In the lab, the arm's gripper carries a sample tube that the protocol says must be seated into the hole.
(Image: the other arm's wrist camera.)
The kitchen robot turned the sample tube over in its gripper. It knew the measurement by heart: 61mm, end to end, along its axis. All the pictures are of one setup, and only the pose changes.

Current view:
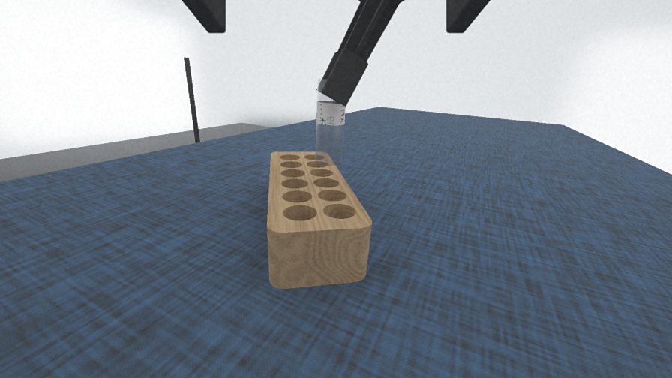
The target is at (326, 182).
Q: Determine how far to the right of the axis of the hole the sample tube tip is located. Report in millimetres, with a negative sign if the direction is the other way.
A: 1.1
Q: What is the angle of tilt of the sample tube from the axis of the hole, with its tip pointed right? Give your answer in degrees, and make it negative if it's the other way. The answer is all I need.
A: 0
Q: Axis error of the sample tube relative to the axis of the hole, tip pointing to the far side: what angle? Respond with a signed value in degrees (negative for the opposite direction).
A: 0

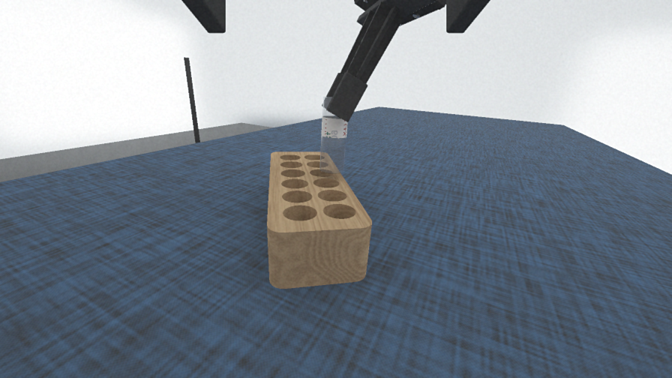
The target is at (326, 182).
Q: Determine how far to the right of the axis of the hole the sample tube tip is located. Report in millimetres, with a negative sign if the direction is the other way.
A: 4.0
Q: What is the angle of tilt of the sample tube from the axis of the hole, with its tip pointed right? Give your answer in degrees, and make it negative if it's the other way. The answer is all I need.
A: -1
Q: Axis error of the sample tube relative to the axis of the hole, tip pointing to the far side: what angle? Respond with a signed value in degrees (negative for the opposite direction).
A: -2

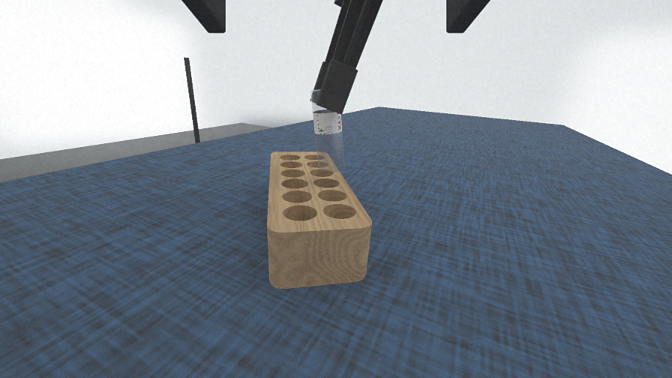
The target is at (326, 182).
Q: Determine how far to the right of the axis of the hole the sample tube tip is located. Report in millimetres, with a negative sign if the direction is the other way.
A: 3.9
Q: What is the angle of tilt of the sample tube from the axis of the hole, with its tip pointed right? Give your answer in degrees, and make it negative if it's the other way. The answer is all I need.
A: 8
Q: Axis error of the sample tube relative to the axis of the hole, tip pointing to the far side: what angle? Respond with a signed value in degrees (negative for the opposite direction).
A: 1
